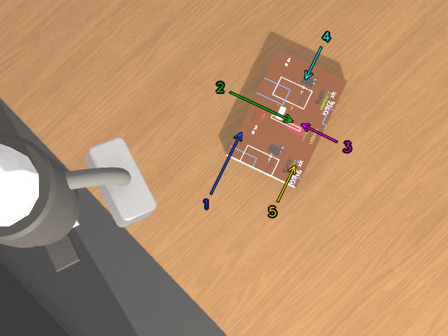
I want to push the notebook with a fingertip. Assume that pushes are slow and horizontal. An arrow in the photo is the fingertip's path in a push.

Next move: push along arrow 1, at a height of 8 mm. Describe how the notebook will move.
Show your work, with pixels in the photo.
The push goes from (211, 193) to (240, 133).
In the photo, it goes mostly up.
The center of mass is at (287, 118).
The push's line passes left of the center of mass.
Pushing up, left of the center of mass, turns it clockwise.
Answer: It slides, and turns clockwise by about 15° (seen from above).
